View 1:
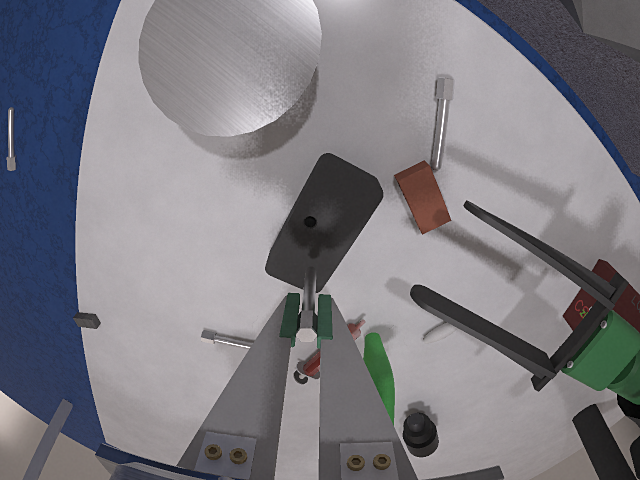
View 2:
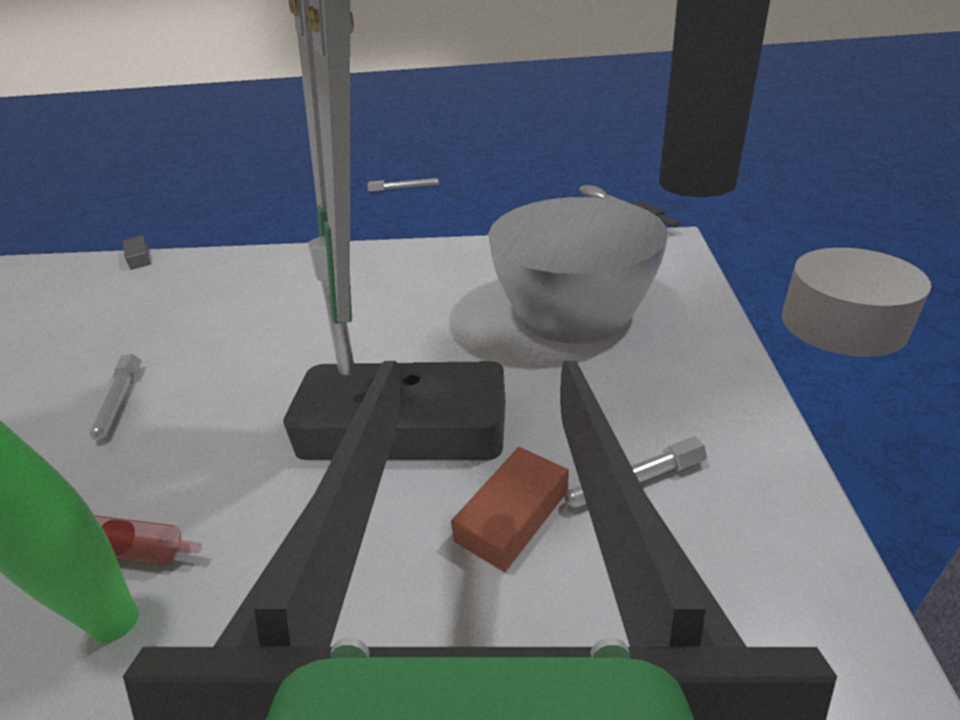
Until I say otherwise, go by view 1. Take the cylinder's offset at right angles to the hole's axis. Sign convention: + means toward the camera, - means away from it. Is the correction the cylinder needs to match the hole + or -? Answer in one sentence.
The correction is +.
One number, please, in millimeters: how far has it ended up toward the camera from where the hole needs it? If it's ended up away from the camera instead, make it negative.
-27.3 mm
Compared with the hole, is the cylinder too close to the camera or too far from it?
Too far
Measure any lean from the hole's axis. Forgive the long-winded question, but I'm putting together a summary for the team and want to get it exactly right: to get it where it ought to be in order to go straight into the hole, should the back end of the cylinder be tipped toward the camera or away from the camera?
Away
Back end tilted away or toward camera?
toward
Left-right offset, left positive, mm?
-3.5 mm
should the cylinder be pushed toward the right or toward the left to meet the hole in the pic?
toward the left
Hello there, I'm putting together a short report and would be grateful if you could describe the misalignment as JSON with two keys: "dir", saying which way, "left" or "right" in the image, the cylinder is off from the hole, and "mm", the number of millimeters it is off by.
{"dir": "right", "mm": 3.5}
